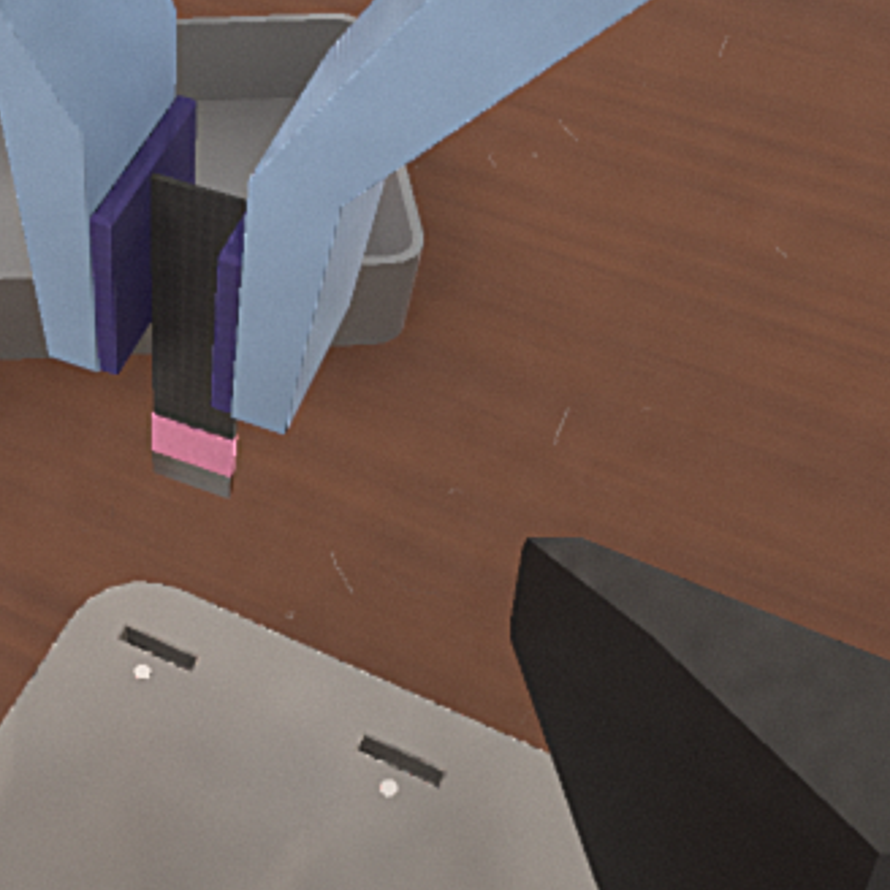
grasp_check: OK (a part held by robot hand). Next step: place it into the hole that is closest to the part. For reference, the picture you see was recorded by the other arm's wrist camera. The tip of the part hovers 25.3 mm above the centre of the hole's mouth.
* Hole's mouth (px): (157, 647)
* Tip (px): (192, 481)
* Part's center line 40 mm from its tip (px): (201, 200)
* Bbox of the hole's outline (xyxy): [118, 624, 198, 670]
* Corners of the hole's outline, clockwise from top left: (126, 624), (198, 657), (190, 670), (118, 637)
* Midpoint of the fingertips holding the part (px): (201, 329)
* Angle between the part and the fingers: 0°
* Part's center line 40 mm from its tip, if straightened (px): (201, 200)
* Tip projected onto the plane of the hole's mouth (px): (188, 597)
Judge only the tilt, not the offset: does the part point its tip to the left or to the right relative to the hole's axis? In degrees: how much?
0°
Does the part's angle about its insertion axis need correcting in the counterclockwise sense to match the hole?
No.
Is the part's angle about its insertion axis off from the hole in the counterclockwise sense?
Yes.
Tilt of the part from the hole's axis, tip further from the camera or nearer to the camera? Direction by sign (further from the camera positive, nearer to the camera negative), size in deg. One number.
0
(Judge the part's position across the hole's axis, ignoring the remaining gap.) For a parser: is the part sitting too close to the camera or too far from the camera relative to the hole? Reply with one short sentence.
It is too far from the camera.
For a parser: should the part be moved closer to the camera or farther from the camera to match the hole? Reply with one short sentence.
It should be moved closer to the camera.
